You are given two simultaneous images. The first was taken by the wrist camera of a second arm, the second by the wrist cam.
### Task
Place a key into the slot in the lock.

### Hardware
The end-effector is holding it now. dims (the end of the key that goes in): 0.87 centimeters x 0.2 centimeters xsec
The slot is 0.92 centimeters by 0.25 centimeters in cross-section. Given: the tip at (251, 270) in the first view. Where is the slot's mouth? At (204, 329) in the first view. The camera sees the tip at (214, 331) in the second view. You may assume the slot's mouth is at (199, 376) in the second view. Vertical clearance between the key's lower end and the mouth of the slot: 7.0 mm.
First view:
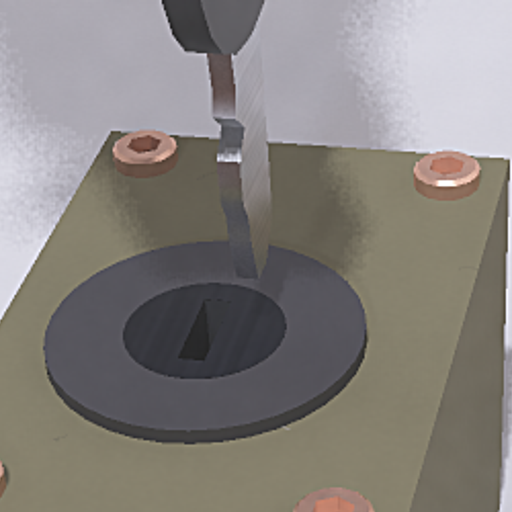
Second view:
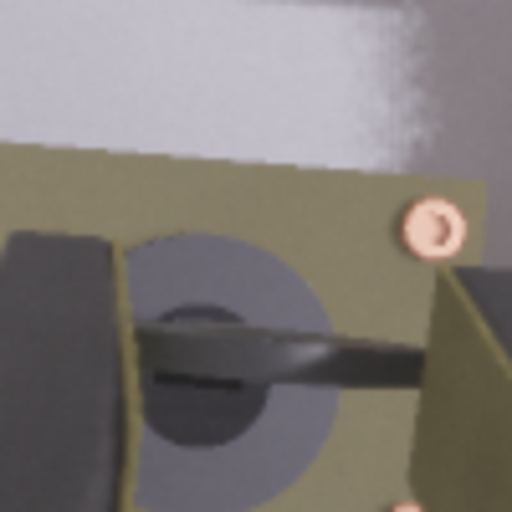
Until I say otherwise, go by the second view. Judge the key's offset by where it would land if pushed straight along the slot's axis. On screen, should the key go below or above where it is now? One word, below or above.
below
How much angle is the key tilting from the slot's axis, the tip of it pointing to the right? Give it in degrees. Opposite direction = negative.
+1
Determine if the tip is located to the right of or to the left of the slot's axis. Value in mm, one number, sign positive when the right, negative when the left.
+1
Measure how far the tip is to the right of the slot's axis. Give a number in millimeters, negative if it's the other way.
+1
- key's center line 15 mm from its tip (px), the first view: (239, 111)
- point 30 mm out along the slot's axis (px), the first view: (170, 14)
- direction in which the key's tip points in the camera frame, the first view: [0.05, 0.73, 0.68]
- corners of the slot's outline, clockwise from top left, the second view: (155, 360), (245, 367), (243, 391), (153, 384)
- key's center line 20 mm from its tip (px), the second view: (239, 342)
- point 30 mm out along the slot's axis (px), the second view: (239, 402)
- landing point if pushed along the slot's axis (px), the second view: (205, 327)
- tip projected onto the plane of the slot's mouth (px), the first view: (257, 336)
